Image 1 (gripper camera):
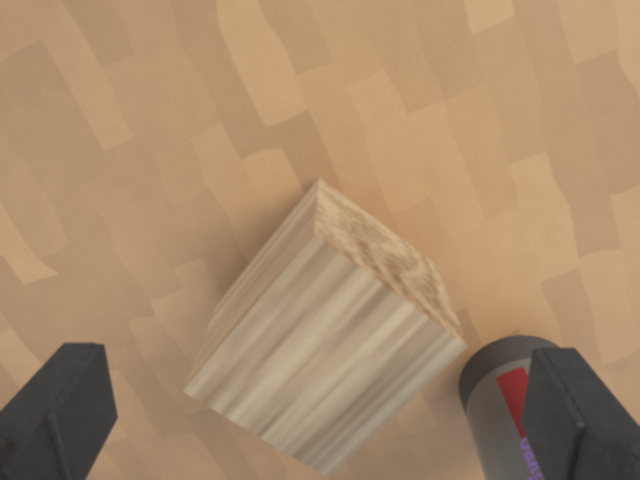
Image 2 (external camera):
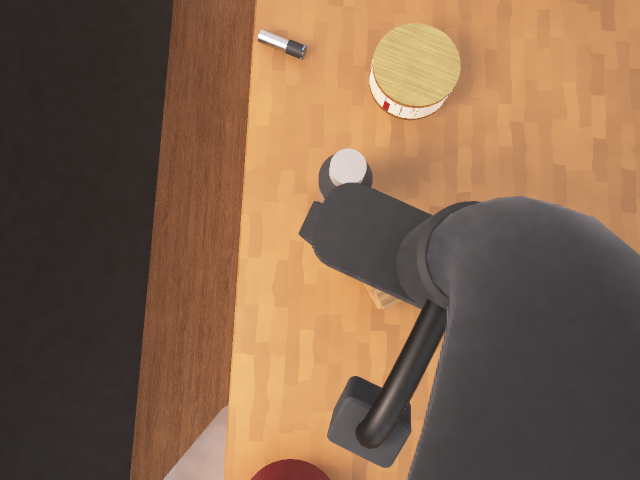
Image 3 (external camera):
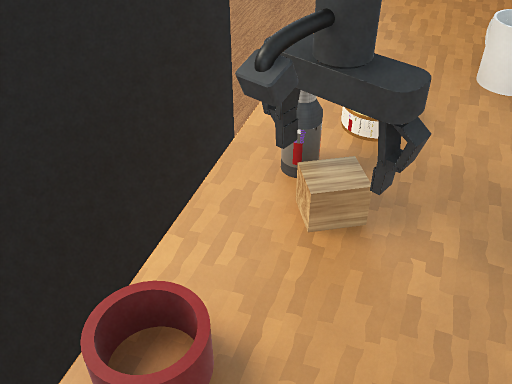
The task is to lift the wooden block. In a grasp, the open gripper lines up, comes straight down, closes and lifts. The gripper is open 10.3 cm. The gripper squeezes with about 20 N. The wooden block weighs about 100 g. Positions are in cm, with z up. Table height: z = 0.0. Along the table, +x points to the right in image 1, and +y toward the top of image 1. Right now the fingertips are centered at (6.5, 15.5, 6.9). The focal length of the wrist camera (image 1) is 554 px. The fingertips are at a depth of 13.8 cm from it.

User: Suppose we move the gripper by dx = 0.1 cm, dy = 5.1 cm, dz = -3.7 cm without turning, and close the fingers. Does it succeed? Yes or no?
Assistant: No

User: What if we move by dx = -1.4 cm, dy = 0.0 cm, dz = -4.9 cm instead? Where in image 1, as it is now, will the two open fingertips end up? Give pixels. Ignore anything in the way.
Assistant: (125, 288) and (436, 290)

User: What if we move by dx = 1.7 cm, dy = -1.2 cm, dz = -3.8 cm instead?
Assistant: (213, 339) and (535, 342)

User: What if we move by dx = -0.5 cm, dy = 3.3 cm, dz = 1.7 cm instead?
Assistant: (30, 301) and (552, 305)

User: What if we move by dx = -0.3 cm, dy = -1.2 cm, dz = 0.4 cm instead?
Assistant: (103, 428) and (512, 434)
